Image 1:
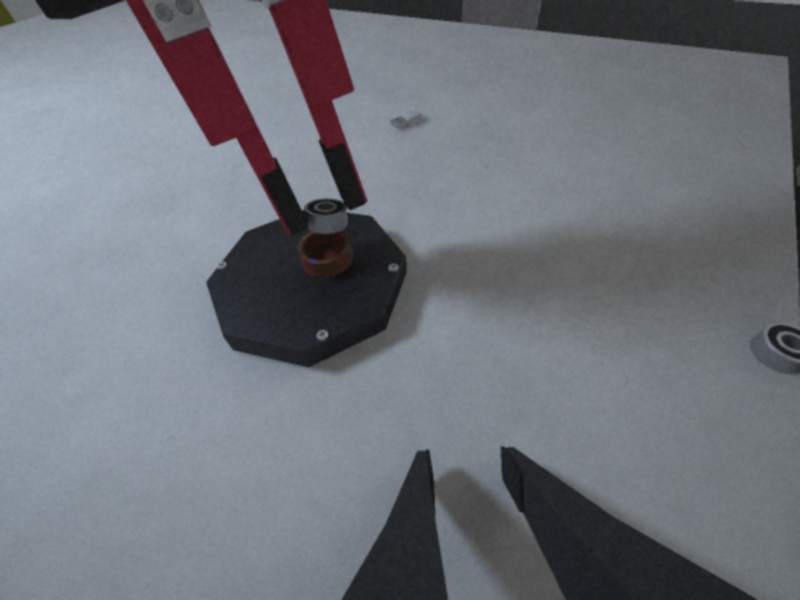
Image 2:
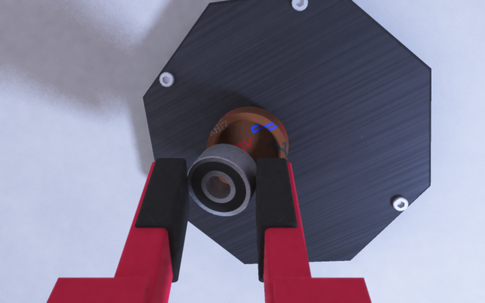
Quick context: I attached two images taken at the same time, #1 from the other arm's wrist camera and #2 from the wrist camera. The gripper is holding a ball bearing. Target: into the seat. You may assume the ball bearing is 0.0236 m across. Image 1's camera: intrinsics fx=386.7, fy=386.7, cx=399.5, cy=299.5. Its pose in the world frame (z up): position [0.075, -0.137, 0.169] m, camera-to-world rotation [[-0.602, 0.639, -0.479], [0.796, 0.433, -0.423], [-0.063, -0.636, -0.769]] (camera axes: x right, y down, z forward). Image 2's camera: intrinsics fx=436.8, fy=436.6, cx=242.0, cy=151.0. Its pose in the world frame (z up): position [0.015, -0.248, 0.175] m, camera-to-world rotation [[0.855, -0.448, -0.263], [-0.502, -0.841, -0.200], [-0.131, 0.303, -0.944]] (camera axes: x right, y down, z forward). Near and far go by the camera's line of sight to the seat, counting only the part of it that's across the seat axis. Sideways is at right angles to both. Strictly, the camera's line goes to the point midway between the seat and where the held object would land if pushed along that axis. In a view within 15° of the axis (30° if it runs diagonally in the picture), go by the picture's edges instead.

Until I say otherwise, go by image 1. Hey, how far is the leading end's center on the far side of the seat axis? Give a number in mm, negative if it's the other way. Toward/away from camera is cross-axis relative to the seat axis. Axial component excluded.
5.2
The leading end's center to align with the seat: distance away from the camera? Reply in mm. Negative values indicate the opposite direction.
-5.2
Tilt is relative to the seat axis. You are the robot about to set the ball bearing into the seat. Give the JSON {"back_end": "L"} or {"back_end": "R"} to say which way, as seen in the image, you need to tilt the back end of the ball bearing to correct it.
{"back_end": "L"}
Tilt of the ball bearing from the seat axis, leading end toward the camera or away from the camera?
toward
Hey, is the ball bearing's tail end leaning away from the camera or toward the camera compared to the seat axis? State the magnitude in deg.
away, 9°
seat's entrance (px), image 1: (323, 244)
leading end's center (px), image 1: (327, 223)
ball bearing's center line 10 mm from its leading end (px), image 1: (325, 207)
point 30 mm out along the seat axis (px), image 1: (311, 202)
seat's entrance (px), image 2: (246, 152)
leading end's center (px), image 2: (228, 173)
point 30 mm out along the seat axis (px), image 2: (234, 181)
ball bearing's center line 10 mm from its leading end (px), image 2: (218, 186)
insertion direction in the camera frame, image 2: [0.13, -0.30, 0.94]
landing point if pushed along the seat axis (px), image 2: (232, 163)
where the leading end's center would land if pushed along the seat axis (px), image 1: (330, 237)
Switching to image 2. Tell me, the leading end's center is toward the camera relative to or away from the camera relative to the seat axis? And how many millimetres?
away, 6.4 mm
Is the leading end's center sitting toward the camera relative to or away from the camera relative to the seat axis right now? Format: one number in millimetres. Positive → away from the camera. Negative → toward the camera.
6.4
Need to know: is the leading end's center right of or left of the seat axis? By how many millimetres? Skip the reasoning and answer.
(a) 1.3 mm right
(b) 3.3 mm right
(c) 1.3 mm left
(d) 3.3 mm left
d
